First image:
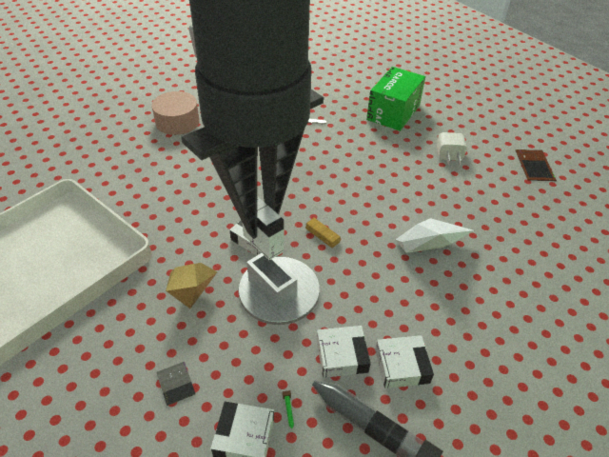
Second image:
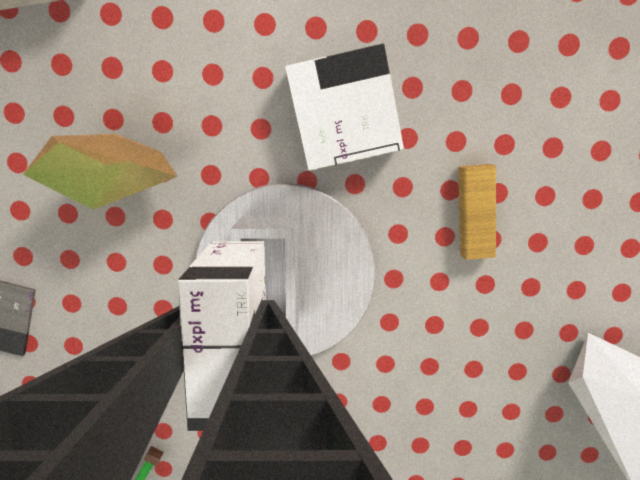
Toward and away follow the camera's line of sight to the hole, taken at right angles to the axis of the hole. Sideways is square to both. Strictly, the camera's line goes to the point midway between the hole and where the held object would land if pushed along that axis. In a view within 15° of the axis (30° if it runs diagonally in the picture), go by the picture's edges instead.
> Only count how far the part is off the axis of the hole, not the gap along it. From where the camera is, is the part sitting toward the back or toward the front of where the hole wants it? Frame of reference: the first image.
back

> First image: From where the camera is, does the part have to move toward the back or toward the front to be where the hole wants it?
front

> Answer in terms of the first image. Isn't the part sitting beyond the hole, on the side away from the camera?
Yes

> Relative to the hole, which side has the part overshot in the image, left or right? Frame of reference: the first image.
Left

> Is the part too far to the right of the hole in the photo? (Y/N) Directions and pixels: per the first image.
N
